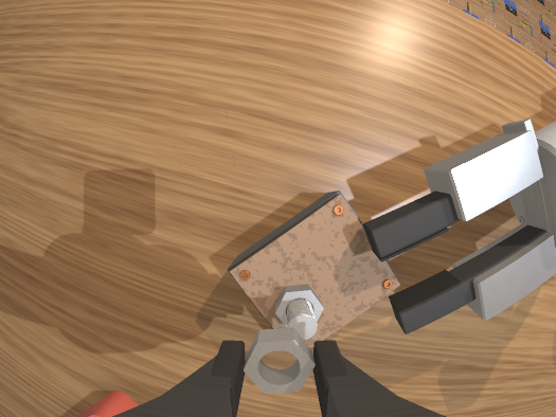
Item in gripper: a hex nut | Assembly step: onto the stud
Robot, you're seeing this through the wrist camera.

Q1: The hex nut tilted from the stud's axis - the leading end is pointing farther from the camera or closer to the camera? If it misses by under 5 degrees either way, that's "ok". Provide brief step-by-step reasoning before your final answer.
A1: If it were straight, the hex nut would be seen about 29° from end-on
It's seen about 28° from end-on
Its back end leans 29 - 28 = 1° closer to the camera, so its leading end points farther from the camera
Answer: ok
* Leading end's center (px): (279, 353)
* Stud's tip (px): (302, 328)
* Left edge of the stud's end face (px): (288, 329)
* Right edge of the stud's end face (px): (317, 326)
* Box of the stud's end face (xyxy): [288, 314, 317, 340]
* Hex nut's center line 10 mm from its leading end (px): (279, 368)
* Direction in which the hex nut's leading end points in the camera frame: [0.00, 0.04, 1.00]
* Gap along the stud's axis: 18.6 mm
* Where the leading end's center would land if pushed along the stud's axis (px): (279, 331)
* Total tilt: 1 degree
